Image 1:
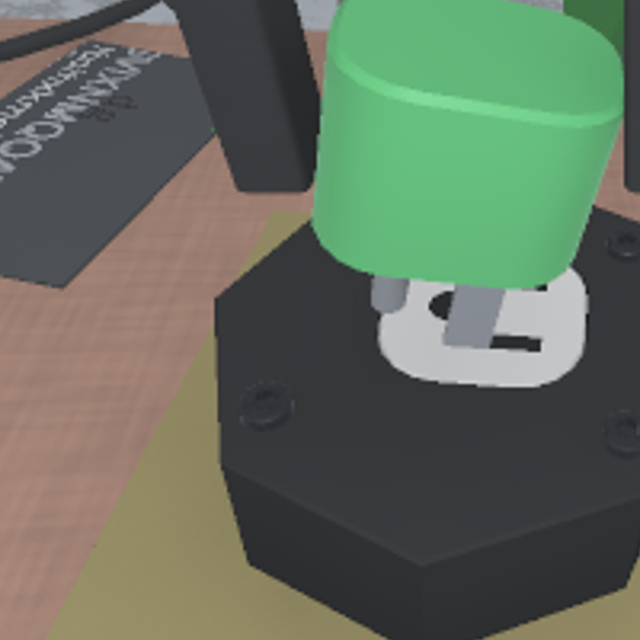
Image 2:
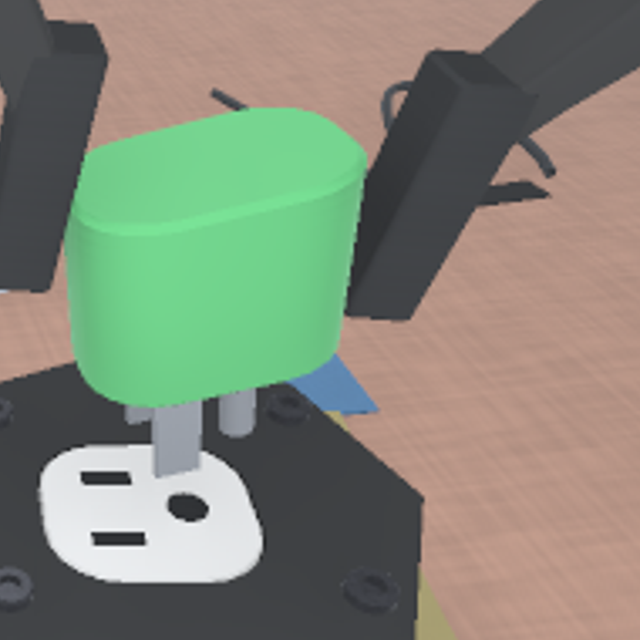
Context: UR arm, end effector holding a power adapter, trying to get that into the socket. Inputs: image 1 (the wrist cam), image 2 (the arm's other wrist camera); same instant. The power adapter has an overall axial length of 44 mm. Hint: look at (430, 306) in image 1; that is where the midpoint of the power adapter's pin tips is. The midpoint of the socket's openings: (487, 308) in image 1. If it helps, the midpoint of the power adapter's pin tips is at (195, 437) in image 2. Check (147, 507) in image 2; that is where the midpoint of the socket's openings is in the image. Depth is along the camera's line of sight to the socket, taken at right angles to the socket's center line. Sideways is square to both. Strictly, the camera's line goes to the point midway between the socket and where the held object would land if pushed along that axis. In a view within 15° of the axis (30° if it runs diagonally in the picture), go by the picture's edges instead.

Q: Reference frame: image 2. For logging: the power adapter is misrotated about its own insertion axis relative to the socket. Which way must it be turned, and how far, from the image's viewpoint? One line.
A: clockwise 7.9 degrees

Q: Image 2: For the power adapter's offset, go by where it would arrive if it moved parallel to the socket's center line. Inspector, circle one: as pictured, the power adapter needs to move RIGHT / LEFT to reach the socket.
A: Left

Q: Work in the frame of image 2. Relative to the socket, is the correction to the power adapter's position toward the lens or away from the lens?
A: Toward the lens

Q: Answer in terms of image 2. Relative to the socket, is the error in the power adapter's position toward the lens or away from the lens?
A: Away from the lens

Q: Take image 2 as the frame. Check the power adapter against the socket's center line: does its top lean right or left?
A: left

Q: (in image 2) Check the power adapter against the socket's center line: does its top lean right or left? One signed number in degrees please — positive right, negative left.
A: -8.9
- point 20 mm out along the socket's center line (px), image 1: (491, 210)
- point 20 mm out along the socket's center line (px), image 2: (170, 404)
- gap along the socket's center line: 7.4 mm
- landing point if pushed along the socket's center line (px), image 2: (186, 472)
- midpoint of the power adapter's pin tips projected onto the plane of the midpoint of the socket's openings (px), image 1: (430, 341)
